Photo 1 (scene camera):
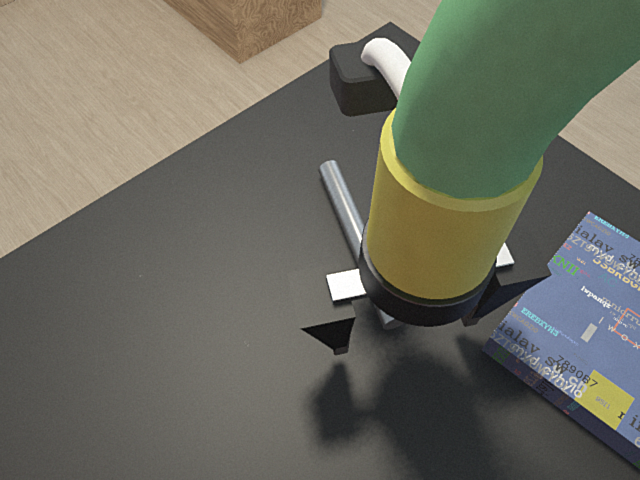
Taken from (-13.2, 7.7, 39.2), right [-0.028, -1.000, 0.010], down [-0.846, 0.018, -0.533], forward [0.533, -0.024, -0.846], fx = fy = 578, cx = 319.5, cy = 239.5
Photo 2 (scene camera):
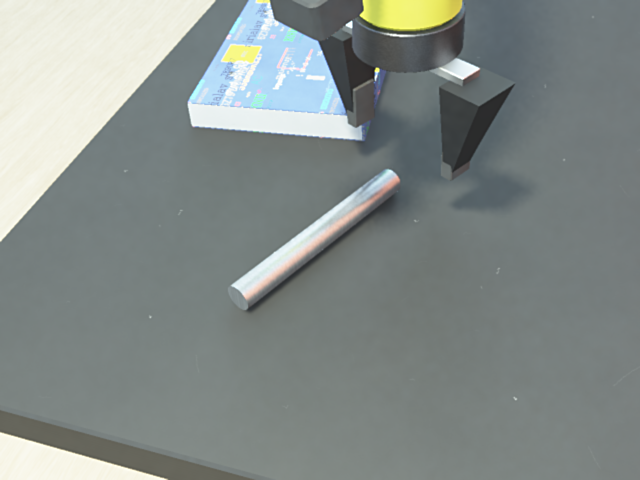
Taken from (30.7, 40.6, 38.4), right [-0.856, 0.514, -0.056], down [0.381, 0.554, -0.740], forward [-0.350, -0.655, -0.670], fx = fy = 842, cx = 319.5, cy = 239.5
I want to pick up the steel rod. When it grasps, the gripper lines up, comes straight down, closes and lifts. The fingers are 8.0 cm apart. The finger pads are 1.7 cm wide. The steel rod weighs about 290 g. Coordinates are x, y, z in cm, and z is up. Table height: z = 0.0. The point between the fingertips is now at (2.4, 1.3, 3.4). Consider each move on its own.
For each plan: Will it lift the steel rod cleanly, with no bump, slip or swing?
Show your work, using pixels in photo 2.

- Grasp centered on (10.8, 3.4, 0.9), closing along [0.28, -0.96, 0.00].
Open fingertips: (277, 209) and (365, 259)
Their height above the table: 0.9 cm
Way in: clear.
The fingers overlap it by 0.9 cm from their tips.
Width at the pads: 1.7 cm
Once gripped, the pads press on it about 5° from head-on.
Weight: about 290 g
Center of mass: (319, 235), 0.1 cm horizontally from the middle of where it's gripped
The pads can hold that.
Answer: Yes.

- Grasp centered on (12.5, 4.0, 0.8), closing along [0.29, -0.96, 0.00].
Open fingertips: (260, 224) and (349, 276)
Their height above the table: 0.8 cm
Way in: clear.
The fingers overlap it by 1.0 cm from their tips.
Width at the pads: 1.7 cm
Once gripped, the pads press on it head-on.
Weight: about 290 g
Center of mass: (319, 235), 1.6 cm horizontally from the middle of where it's gripped
The pads can hold that.
Answer: Yes.

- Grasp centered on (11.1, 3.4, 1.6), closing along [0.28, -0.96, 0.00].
Open fingertips: (273, 203) and (362, 253)
Their height above the table: 1.6 cm
Way in: clear.
The fingers overlap it by 0.2 cm from their tips.
They meet a corner or a slope.
That's too steep for friction to hold.
Answer: No.

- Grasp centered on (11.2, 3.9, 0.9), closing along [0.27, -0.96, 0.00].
Open fingertips: (277, 214) and (365, 266)
Their height above the table: 0.9 cm
Way in: clear.
The fingers overlap it by 0.9 cm from their tips.
Width at the pads: 1.7 cm
Once gripped, the pads press on it about 5° from head-on.
Weight: about 290 g
Center of mass: (319, 235), 0.3 cm horizontally from the middle of where it's gripped
The pads can hold that.
Answer: Yes.

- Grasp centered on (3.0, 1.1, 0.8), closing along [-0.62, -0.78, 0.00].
Open fingertips: (393, 212) and (400, 143)
Their height above the table: 0.8 cm
Way in: clear.
The fingers overlap it by 1.0 cm from their tips.
They only catch its edge, so the first finger pushes it aside.
Answer: No.

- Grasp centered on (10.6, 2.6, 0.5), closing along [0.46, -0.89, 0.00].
Open fingertips: (267, 212) and (367, 249)
Their height above the table: 0.5 cm
Way in: clear.
The fingers overlap it by 1.3 cm from their tips.
Width at the pads: 2.0 cm
Once gripped, the pads press on it head-on.
Weight: about 290 g
Center of mass: (319, 235), 0.7 cm horizontally from the middle of where it's gripped
The pads can hold that.
Answer: Yes.

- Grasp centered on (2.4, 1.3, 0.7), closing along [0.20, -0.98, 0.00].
Open fingertips: (366, 153) and (447, 199)
Their height above the table: 0.7 cm
Way in: clear.
Between the pads: nothing. They close 0.4 cm to the side of it.
Answer: No.
